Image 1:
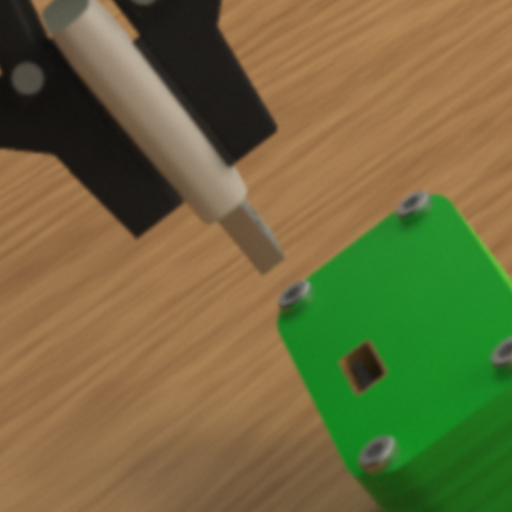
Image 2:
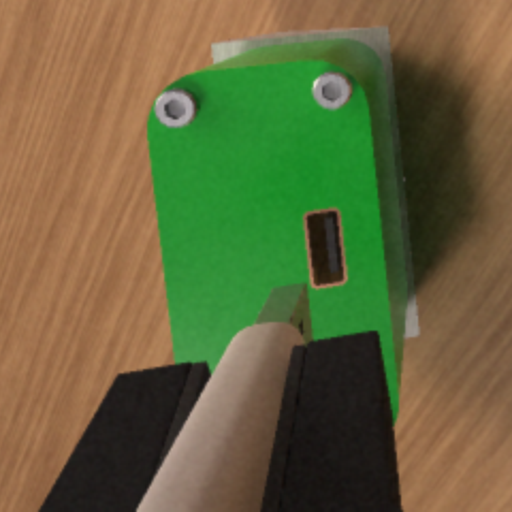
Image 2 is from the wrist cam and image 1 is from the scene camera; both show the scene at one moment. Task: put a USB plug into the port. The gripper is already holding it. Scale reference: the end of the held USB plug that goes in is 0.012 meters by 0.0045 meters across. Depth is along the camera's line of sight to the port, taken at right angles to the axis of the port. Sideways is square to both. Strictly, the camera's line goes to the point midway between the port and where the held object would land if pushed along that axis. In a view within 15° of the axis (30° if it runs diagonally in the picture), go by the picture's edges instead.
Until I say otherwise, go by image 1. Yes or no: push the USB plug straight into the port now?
Yes. It's lined up and straight, so guide it straight in.
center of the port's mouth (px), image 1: [363, 367]
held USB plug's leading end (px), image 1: [266, 252]
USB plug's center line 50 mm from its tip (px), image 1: [65, 8]
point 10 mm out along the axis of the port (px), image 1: [326, 323]
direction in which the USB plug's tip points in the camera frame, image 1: [0.55, 0.67, 0.50]
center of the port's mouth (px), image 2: [325, 248]
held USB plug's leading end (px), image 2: [294, 327]
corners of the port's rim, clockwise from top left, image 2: [306, 214], [336, 210], [344, 281], [314, 286]
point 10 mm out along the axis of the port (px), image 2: [314, 274]
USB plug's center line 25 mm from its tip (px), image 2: [237, 470]
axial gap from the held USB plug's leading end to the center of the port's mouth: 25.8 mm
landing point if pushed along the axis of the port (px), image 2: [326, 247]
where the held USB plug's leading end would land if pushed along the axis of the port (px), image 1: [362, 368]
